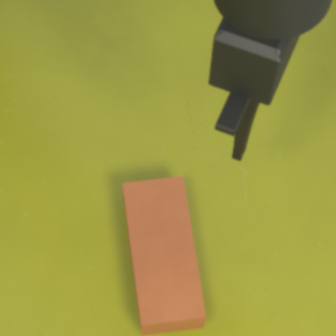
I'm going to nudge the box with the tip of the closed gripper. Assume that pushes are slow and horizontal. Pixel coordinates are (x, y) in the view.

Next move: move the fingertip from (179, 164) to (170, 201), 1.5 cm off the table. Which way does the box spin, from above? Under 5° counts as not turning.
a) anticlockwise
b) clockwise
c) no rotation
c

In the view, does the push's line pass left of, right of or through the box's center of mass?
Through it

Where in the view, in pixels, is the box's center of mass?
(162, 254)

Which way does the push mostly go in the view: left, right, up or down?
down
